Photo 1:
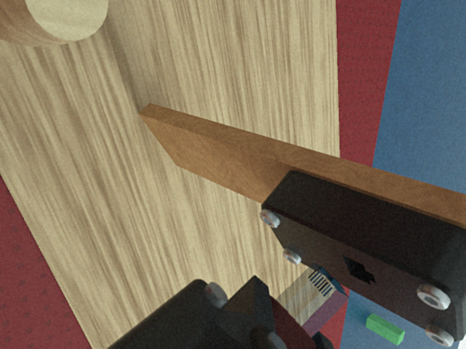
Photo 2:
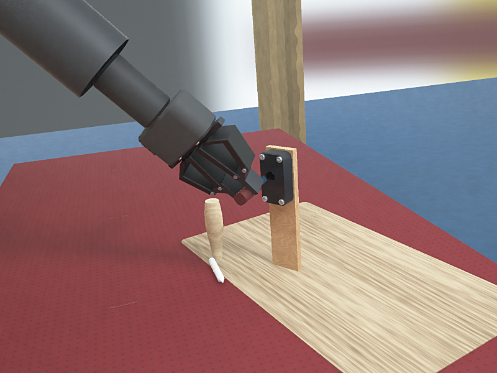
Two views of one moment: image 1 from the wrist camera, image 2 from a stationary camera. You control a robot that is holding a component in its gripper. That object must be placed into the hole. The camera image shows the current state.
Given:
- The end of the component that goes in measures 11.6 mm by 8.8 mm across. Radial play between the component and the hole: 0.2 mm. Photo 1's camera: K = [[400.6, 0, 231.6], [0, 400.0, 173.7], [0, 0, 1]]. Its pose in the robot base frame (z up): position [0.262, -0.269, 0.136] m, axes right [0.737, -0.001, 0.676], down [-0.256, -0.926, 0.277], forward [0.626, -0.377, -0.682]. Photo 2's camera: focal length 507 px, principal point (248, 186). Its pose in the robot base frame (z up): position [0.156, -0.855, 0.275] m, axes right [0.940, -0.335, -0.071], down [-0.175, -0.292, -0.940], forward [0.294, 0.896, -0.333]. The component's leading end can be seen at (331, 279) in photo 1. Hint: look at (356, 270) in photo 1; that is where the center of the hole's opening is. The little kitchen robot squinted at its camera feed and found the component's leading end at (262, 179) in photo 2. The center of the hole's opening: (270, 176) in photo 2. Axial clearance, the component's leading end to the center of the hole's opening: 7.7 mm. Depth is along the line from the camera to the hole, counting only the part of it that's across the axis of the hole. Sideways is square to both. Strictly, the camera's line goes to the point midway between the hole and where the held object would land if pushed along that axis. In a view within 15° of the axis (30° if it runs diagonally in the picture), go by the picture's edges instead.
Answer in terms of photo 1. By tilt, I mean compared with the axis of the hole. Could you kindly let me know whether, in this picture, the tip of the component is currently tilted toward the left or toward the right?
The tip is tilted toward the right.

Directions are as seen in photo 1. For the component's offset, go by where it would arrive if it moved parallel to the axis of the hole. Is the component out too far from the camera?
No

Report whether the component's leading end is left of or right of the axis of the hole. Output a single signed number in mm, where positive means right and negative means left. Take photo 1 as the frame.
-4.2

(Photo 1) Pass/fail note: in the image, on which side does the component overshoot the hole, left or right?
Left

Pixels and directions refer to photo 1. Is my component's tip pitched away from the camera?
No.

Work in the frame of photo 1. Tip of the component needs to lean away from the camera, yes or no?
Yes

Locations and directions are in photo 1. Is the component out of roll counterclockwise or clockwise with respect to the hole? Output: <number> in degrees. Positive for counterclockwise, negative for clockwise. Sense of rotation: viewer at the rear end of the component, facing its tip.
35.2

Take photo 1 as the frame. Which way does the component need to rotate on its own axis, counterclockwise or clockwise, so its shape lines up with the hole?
Clockwise
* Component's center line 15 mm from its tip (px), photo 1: (292, 319)
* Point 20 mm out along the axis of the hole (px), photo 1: (318, 328)
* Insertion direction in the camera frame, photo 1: [0.62, -0.71, 0.33]
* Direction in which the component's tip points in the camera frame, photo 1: [0.73, -0.66, 0.18]
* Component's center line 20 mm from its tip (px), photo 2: (252, 188)
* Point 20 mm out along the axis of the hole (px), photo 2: (259, 181)
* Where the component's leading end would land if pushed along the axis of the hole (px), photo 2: (266, 177)
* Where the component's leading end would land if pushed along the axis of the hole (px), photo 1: (345, 257)
